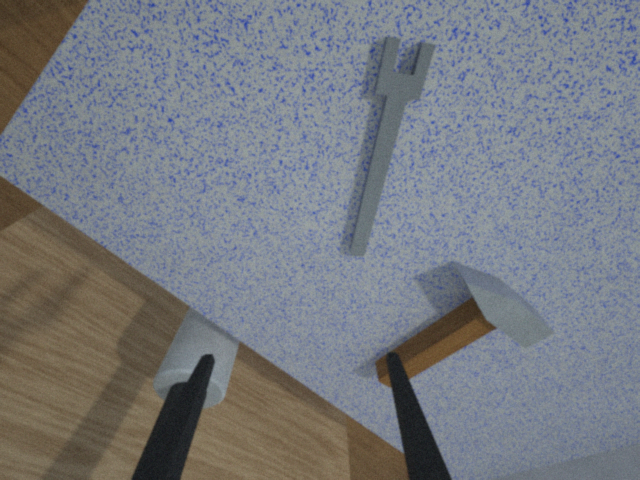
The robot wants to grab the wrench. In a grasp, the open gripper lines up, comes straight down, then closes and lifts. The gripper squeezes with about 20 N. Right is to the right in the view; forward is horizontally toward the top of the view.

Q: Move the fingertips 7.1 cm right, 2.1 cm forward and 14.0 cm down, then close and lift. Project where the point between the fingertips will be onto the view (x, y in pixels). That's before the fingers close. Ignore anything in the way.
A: [401, 178]

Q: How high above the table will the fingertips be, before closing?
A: 1.2 cm

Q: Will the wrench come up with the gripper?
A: No
